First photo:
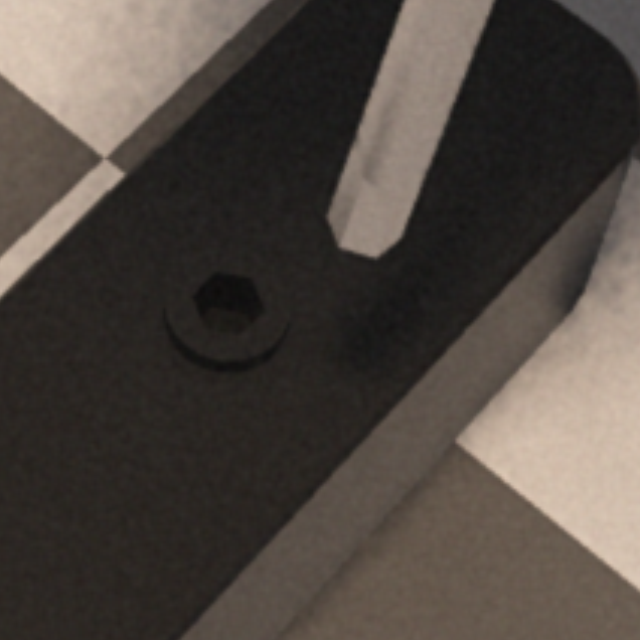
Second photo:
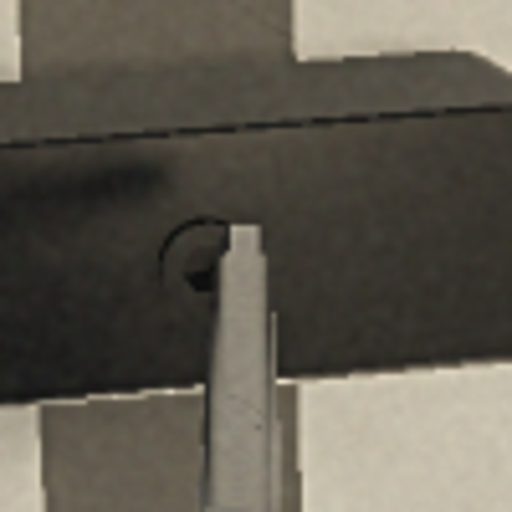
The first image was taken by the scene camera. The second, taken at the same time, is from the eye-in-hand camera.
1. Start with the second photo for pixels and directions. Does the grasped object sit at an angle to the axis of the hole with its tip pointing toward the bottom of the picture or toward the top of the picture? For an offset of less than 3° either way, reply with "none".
none
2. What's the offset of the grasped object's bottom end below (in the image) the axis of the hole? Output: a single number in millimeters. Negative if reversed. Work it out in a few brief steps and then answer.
Tip at (244, 247), hole at (207, 268)
Gap along the axis ≈ 29.7 mm
Pushed straight in, it lands at (198, 178)
Its miss has a component of 90.8 px toward the top of the picture
Scale that way ≈ 7.49 px/mm
Offset = 90.8 / 7.49 = 12.1 mm
Answer: -12.1
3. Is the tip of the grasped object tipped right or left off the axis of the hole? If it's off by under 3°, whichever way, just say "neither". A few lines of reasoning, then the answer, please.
Tip at (244, 247)
50 mm back along its center line: (240, 429)
If it were straight, that would be at (359, 420)
The difference has a component of 116.9 px left
At about 11.36 px/mm, that's 116.9 / 11.36 = 10.3 mm
Its tail end leans asin(10.3 / 50) = 12° that way, so its tip points right
Answer: Right
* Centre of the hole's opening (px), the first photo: (228, 303)
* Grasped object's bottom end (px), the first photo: (362, 230)
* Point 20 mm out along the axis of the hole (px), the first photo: (241, 204)
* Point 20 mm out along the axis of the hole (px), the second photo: (238, 320)
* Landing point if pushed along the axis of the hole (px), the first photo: (332, 375)
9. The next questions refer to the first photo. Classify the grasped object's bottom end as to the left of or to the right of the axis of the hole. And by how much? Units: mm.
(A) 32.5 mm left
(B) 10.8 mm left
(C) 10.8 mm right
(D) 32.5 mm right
C
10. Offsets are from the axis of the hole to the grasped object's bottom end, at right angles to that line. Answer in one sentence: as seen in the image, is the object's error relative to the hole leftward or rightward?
Its error is rightward.
